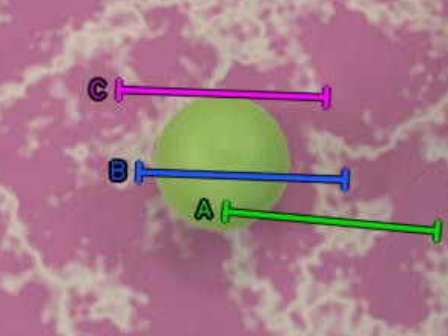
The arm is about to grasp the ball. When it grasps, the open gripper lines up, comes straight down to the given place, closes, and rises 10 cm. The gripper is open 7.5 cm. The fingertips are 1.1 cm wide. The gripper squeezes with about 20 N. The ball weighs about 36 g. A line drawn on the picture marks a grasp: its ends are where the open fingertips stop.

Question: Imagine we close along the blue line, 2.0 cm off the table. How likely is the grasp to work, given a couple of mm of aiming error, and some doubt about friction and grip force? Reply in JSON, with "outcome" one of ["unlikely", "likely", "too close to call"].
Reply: {"outcome": "likely"}
